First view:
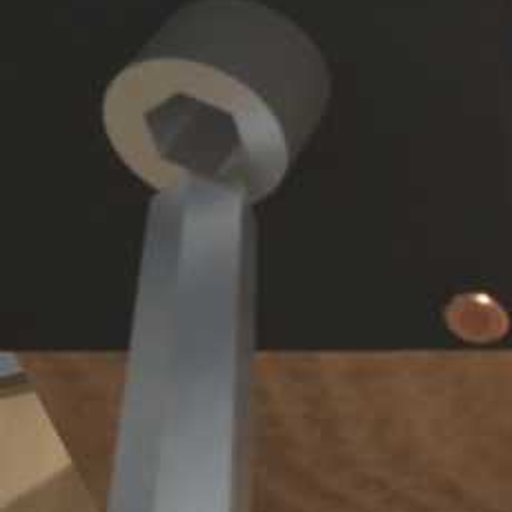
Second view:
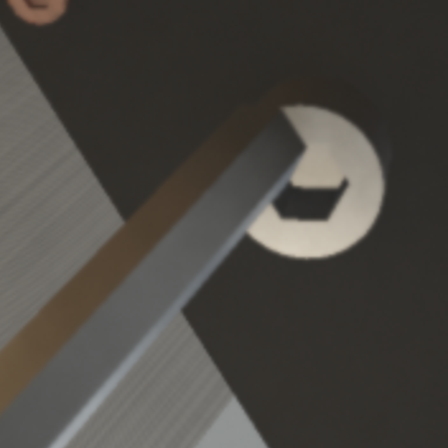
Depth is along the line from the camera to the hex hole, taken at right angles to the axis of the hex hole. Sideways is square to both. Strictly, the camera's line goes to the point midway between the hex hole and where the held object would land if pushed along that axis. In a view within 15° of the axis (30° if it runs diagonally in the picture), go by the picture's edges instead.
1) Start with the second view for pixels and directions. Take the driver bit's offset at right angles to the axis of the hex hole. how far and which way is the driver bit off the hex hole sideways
4 mm left

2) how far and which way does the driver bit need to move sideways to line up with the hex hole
4 mm right

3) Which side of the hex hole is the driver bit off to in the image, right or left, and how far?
Left, 4 mm

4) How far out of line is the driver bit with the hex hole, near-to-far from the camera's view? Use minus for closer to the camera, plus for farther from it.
-3 mm

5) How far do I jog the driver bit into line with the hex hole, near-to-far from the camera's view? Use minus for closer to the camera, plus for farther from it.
+3 mm

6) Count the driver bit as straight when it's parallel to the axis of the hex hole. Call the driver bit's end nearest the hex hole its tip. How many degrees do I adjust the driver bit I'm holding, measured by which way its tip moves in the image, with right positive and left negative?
-11°

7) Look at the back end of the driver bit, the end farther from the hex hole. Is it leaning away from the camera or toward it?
Away
